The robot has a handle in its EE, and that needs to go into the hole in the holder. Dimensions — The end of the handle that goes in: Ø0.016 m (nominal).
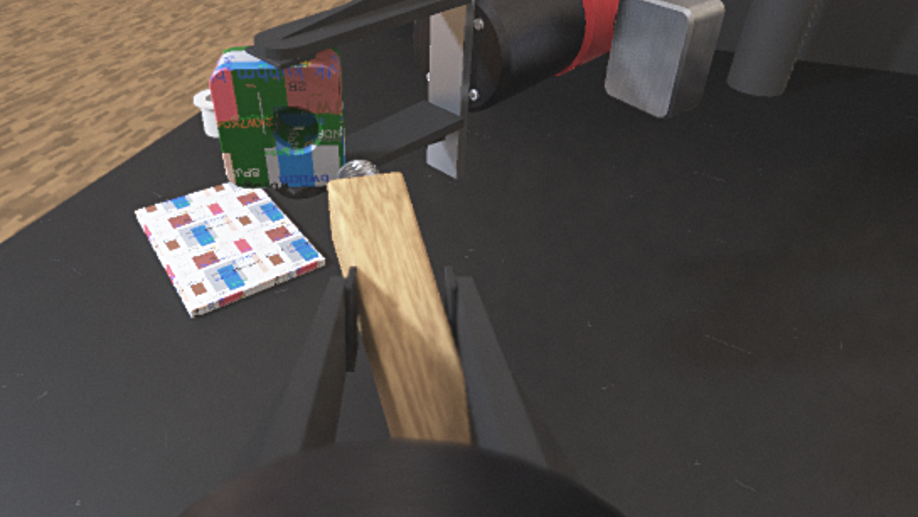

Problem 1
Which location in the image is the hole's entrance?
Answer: (294, 130)
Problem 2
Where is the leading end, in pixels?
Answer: (357, 177)
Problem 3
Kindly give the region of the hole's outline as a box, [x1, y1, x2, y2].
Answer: [270, 109, 318, 151]
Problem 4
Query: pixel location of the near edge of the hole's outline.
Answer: (295, 109)
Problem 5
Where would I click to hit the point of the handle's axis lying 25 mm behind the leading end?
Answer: (370, 218)
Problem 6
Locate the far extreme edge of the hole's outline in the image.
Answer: (294, 151)
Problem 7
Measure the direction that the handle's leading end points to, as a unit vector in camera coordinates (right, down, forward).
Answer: [-0.19, -0.54, 0.82]
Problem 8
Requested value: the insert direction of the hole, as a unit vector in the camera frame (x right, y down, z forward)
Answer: [-0.04, -0.56, 0.83]
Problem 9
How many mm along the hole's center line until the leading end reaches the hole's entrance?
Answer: 18.0 mm
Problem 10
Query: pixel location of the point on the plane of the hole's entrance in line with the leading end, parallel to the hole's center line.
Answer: (357, 151)
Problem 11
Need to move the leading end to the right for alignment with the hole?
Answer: no
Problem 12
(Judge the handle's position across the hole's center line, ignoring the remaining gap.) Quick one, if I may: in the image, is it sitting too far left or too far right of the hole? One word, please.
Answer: right
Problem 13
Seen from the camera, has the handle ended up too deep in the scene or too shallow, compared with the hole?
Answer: Too deep
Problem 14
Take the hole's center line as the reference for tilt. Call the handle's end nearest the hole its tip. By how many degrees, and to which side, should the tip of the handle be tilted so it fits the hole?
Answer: 9° to the right
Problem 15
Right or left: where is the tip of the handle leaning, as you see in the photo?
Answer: left
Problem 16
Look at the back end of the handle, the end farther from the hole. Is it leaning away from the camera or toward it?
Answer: Toward it
